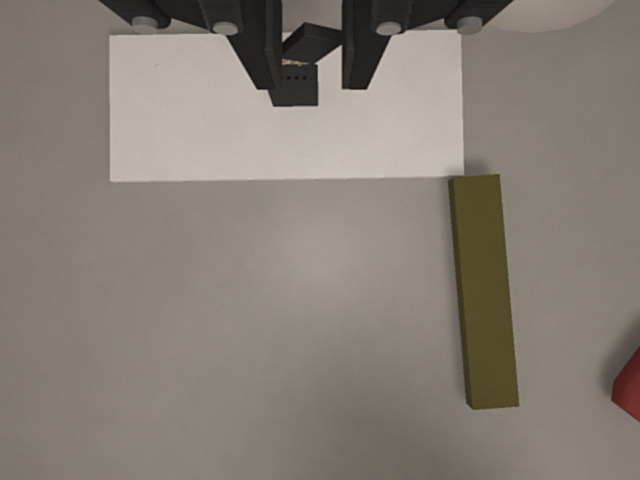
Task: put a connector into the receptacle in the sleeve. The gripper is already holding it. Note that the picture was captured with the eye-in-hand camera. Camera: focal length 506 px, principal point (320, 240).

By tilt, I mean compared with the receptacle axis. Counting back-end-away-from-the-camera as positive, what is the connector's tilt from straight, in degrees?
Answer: -6 degrees

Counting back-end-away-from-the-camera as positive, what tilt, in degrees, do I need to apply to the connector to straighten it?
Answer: 6 degrees

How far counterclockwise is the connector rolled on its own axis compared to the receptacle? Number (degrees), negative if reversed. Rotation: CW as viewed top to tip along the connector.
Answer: -1

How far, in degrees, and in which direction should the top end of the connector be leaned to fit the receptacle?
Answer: 26° to the left

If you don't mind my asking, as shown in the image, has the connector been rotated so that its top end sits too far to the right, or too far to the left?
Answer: Its top end sits 26° too far to the right.

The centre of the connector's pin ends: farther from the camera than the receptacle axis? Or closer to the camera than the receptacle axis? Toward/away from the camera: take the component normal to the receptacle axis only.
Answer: Farther

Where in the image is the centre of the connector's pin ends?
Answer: (287, 62)

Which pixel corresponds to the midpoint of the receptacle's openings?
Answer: (292, 77)

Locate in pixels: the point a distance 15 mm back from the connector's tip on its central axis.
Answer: (309, 45)

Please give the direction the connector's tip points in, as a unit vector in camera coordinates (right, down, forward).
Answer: [-0.45, 0.00, 0.89]

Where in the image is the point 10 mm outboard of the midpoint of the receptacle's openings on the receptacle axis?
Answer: (290, 66)

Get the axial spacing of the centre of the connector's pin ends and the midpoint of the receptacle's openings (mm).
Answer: 10.5

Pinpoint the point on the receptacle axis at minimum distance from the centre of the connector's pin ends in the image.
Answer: (290, 65)

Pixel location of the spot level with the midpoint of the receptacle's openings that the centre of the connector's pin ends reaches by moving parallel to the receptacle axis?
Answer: (289, 74)

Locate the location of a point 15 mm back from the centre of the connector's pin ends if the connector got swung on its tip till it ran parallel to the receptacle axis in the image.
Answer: (283, 41)

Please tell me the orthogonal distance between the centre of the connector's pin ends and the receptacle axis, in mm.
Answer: 1.4
